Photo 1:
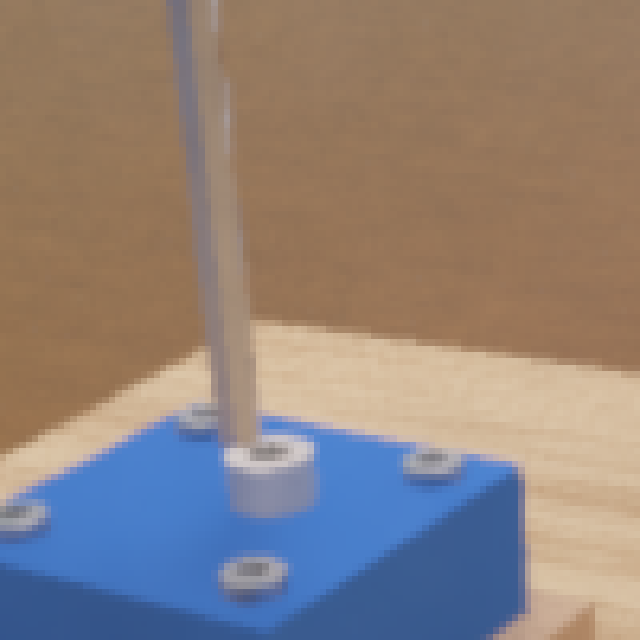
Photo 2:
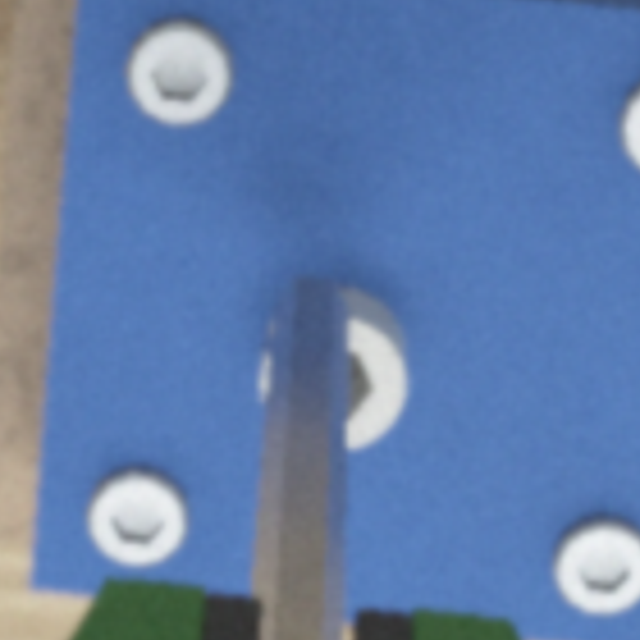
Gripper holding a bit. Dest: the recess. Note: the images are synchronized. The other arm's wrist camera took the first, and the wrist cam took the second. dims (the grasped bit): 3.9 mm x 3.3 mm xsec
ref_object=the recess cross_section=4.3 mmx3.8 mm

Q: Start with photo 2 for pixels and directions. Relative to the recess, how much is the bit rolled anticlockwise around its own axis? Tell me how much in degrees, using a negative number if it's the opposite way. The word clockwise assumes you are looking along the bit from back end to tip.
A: 0.0
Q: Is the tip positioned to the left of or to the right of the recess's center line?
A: Left
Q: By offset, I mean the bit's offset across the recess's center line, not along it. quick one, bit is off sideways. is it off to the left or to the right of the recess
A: to the left
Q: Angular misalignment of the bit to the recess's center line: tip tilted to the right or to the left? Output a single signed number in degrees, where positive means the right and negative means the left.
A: 0.0
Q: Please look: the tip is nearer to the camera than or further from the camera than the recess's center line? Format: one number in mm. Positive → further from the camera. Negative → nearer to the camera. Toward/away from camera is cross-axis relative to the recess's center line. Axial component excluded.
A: -5
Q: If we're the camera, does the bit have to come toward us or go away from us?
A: away from us
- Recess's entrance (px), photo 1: x=269, y=452
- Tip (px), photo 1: x=240, y=441
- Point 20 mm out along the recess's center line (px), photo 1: x=244, y=218
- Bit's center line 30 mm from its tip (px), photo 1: x=199, y=67
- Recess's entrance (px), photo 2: x=333, y=384
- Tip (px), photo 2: x=312, y=307
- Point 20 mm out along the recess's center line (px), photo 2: x=327, y=552
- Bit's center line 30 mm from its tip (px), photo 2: x=298, y=569
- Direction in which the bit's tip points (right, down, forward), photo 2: [0.02, -0.40, 0.91]
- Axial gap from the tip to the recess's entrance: 3 mm
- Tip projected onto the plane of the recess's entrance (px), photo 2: x=313, y=284
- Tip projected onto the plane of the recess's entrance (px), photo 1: x=244, y=478
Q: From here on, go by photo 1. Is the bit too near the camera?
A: Yes
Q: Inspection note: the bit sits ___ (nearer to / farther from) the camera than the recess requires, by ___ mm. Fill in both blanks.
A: Nearer to, 5 mm
